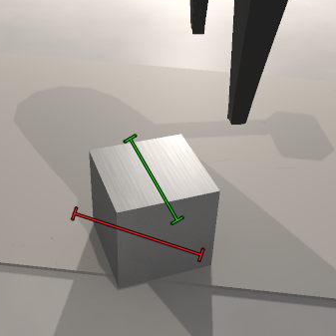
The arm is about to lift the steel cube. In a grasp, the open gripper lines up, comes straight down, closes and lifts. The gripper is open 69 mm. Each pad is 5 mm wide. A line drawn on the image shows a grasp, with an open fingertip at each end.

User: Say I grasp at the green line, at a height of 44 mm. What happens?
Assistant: It's held firmly, and lifts cleanly.
